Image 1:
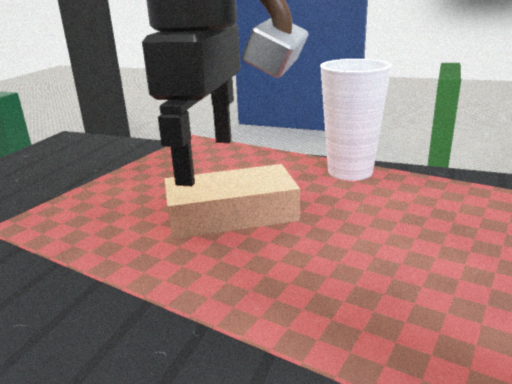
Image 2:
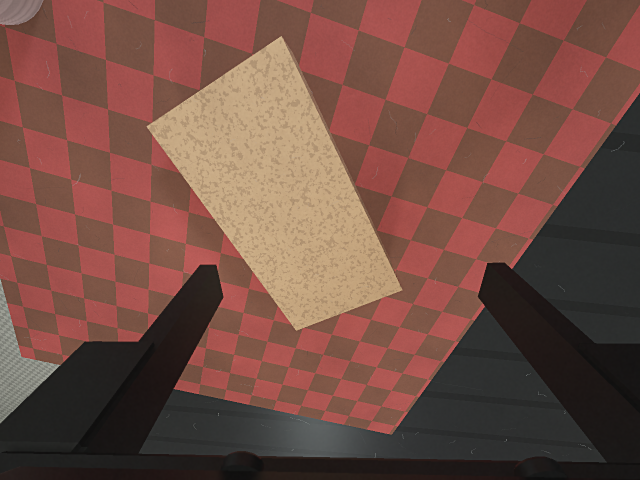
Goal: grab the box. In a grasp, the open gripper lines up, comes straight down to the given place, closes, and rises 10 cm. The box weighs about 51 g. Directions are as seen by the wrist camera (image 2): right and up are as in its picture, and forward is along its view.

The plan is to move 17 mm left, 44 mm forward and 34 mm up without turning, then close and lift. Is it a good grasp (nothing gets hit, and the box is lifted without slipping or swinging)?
Yes.

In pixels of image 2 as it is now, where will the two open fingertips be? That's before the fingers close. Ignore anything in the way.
(218, 199) and (394, 197)

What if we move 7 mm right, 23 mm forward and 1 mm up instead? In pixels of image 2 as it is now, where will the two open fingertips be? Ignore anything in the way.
(256, 270) and (466, 269)

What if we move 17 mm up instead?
(221, 231) and (480, 228)

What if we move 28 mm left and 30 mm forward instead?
(183, 270) and (377, 269)

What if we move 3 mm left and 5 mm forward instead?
(216, 277) and (463, 276)

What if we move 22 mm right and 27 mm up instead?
(284, 202) and (546, 198)

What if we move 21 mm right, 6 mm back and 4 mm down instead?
(278, 292) and (557, 292)
